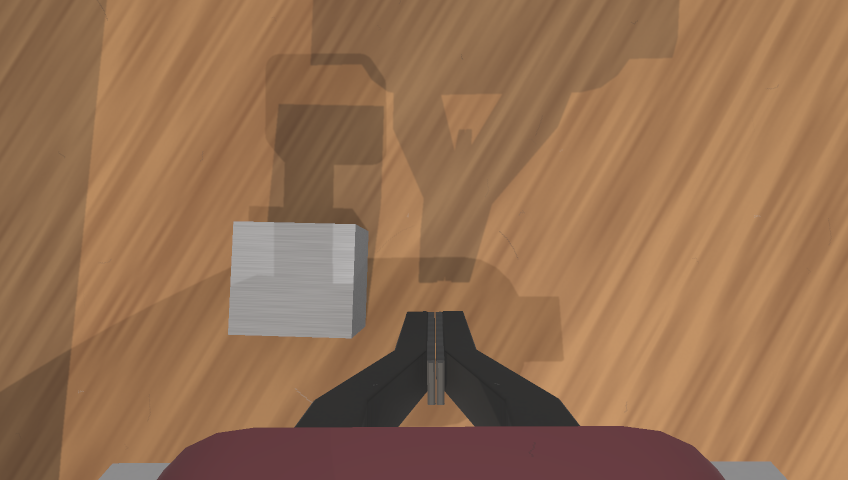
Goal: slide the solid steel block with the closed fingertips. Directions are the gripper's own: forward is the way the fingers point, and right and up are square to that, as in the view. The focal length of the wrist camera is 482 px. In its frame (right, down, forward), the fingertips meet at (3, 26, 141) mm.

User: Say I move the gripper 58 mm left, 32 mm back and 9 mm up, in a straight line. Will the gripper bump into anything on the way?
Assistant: Yes

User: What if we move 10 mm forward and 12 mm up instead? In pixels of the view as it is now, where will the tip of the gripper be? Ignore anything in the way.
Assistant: (434, 278)
